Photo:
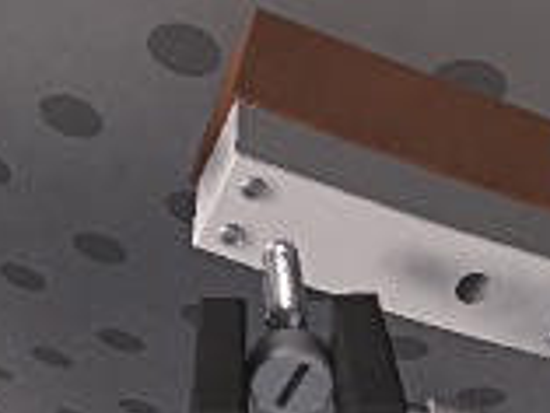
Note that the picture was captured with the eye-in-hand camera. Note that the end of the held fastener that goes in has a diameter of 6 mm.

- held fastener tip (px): (281, 254)
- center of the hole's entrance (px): (473, 288)
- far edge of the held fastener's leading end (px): (286, 269)
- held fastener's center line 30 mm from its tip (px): (289, 351)
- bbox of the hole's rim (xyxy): [455, 272, 491, 303]
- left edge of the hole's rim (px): (455, 294)
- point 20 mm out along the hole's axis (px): (498, 342)
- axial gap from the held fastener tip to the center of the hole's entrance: 1.6 cm
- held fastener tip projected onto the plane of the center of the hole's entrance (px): (277, 215)
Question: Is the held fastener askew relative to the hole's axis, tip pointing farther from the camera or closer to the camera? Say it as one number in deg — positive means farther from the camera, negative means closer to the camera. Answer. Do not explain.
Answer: 0
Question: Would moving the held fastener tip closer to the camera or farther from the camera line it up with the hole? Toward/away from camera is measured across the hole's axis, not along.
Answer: farther
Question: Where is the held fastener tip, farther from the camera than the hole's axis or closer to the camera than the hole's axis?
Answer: closer
